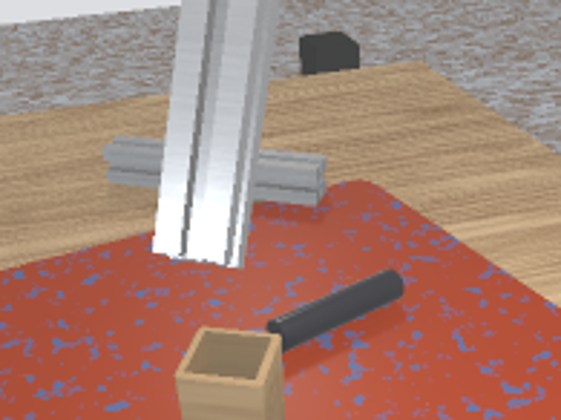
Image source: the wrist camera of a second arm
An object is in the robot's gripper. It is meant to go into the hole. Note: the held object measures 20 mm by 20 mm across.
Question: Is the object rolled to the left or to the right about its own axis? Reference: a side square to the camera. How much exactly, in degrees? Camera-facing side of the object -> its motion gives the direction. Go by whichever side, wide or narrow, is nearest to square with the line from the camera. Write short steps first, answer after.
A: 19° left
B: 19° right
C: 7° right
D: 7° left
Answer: Across its tip, its midline runs from [166, 256] to [233, 265]
Square to the camera, that would run from [163, 255] to [235, 266]
So it's rolled about 19° to the left
Final answer: A
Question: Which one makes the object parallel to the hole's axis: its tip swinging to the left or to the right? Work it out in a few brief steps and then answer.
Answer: Tip at [199, 260]
50 mm back along its center line: [223, 70]
If it were straight, that would be at [175, 66]
The difference has a component of 49.6 px to the right
At about 4.0 px/mm, that's 49.6 / 4.0 = 12.4 mm
Its tail end leans asin(12.4 / 50) = 14° that way, so its tip points to the left
Final answer: right
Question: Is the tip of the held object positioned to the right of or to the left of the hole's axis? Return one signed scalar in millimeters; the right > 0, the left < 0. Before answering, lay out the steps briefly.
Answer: Tip at [199, 260], hole at [229, 354]
Gap along the axis ≈ 29.8 mm
Pushed straight in, it lands at [211, 348]
Its miss has a component of 17.2 px to the left
Scale that way ≈ 3.27 px/mm
Offset = 17.2 / 3.27 = 5.3 mm
Final answer: -5.3
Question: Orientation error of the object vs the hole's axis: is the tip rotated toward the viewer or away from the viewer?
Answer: toward
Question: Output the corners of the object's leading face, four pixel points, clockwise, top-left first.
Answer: [152, 251], [223, 261], [243, 269], [178, 260]
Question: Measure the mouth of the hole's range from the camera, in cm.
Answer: 22.8 cm
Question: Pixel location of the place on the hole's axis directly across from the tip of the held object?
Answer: [219, 266]
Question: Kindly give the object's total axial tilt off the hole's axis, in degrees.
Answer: 35
